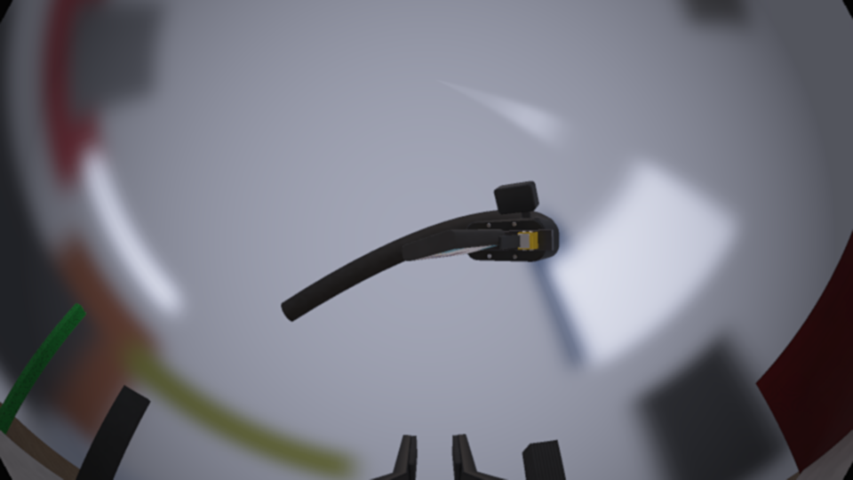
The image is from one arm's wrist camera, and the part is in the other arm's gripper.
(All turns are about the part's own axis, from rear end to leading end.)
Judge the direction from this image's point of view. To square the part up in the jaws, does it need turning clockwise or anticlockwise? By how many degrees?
13° clockwise
